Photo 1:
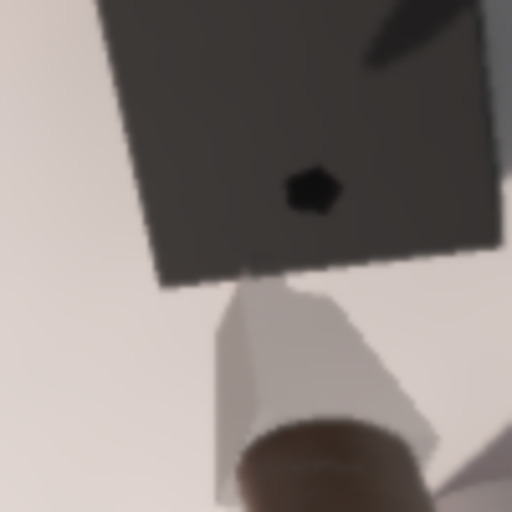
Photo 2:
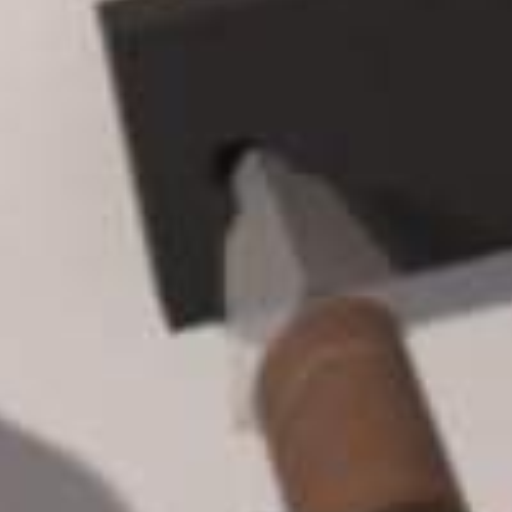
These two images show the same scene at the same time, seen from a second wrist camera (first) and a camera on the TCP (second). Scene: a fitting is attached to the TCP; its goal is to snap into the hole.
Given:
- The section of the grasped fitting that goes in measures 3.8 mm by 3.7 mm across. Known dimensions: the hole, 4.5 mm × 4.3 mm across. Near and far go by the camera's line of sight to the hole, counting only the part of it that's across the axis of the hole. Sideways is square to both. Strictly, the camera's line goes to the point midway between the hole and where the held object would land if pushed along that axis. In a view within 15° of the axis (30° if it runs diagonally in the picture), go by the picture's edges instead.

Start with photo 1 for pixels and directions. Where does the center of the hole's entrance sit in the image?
(312, 191)

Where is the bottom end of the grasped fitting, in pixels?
(255, 263)

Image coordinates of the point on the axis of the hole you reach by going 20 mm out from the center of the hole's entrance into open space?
(300, 356)

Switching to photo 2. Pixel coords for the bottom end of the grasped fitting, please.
(255, 161)

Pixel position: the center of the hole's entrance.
(237, 165)

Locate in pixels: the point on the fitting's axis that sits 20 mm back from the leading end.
(313, 331)

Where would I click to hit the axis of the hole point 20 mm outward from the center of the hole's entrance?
(288, 266)

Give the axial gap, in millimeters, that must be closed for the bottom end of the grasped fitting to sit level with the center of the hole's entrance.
8.8 mm

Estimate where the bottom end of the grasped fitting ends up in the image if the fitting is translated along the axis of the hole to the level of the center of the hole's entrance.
(234, 120)

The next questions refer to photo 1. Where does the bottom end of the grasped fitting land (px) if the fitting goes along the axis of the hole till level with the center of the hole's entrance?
(262, 193)

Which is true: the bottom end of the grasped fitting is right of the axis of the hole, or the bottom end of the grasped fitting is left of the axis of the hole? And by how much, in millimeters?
3.6 mm left

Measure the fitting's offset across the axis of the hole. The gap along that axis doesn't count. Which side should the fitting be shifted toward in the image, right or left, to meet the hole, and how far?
Right, 3.6 mm

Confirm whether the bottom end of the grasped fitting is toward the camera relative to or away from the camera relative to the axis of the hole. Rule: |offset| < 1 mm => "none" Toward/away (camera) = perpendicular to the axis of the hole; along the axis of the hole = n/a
none

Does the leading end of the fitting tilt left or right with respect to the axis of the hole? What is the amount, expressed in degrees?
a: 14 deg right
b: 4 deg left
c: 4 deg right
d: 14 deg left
d

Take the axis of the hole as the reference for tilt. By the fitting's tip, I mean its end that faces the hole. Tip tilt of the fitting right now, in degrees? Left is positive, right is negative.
+14°

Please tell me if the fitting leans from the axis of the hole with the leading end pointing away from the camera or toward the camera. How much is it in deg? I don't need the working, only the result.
1 deg away

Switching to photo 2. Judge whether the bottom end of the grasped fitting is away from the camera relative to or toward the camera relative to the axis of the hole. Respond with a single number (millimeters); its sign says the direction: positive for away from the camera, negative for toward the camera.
-3.4

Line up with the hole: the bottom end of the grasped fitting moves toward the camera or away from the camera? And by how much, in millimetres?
3.4 mm away
